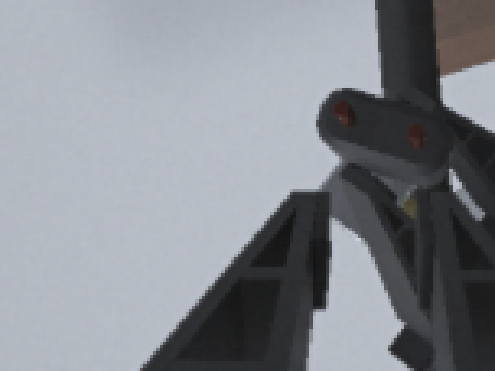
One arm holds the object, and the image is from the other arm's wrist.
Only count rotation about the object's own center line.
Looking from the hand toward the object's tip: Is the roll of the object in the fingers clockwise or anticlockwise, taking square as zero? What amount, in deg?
clockwise, 17.9°

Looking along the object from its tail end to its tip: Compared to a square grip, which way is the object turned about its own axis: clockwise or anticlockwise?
clockwise

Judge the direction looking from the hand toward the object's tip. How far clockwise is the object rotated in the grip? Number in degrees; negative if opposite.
17.9

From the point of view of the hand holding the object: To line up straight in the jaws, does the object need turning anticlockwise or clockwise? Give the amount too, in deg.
anticlockwise, 17.9°

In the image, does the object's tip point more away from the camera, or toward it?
toward
